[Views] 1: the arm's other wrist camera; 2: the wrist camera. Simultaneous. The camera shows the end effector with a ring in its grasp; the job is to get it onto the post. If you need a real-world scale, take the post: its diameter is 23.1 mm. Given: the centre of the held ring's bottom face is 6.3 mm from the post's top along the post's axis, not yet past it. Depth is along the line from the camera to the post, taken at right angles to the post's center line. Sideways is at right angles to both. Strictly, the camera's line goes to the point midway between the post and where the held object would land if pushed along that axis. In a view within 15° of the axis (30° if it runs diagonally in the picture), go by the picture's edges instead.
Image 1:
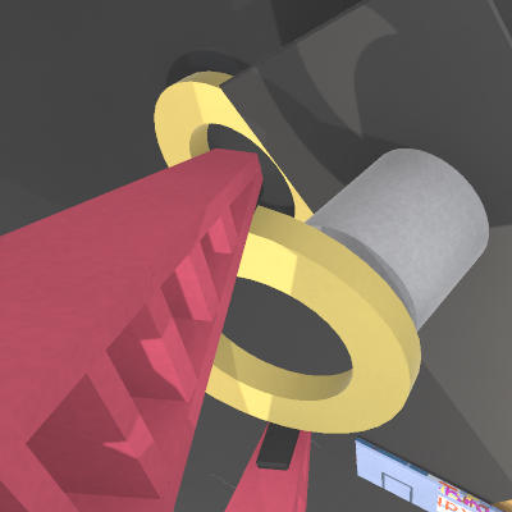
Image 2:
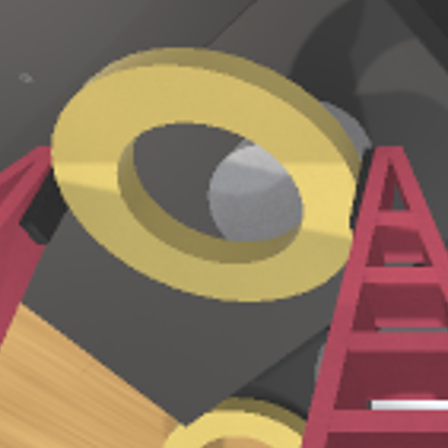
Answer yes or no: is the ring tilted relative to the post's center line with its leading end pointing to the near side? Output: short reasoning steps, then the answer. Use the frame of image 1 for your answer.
Leading end at (281, 318)
10 mm back along its center line: (249, 366)
If it were straight, that would be at (235, 361)
The difference has a component of 3.4 px to the near side
At about 2.96 px/mm, that's 3.4 / 2.96 = 1.1 mm
Its tail end leans asin(1.1 / 10) = 6° that way, so its leading end points to the far side
Answer: No
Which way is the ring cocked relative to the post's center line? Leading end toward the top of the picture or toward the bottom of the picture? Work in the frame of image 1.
Up
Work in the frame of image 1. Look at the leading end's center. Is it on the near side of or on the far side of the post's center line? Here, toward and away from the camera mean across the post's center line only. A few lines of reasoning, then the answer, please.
Image 1: leading end at (281, 318), post at (350, 290)
Image 2: leading end at (224, 177), post at (278, 207)
Let g be the gap along the axis, d the offset away from image 1's camera, and s the offset downward in image 1
s ≈ -4.3 mm
In image 1 it looks 10.1 mm out along the axis: 0.84 g + 0.55 d + 0.01 s = 10.1
In image 2 it looks -9.2 mm across the axis (right is positive): -1.0 d + 0.08 s = -9.2
Solving: g = 6.3 mm, d = 8.9 mm
Answer: Far side
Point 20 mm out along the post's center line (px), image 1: (261, 381)
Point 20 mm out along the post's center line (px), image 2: (234, 270)
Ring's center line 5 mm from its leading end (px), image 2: (212, 197)
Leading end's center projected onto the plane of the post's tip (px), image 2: (238, 161)
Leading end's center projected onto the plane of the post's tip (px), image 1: (307, 293)
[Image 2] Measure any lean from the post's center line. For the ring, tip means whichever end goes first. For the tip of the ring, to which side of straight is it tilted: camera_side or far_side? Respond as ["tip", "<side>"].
["tip", "camera_side"]
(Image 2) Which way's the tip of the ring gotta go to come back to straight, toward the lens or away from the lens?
Away
